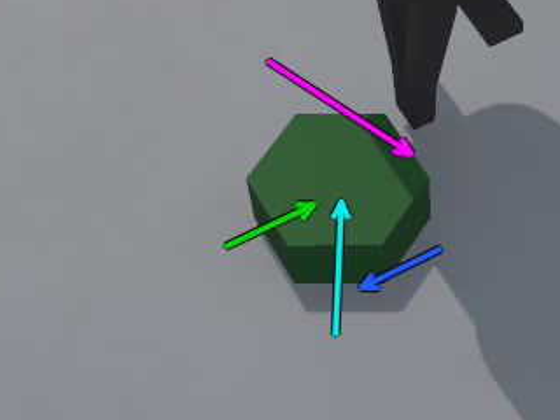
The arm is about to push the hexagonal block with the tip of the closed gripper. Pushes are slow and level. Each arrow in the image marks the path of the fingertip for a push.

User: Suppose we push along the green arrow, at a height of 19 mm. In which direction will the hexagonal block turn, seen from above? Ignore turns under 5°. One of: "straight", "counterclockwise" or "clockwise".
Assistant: straight
